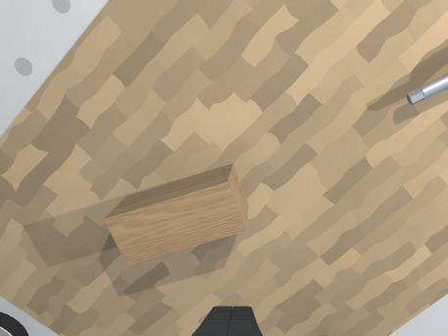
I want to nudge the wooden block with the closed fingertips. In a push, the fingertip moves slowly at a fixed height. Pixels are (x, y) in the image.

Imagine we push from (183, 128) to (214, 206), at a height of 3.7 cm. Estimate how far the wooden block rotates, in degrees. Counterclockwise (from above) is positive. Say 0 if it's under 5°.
-22
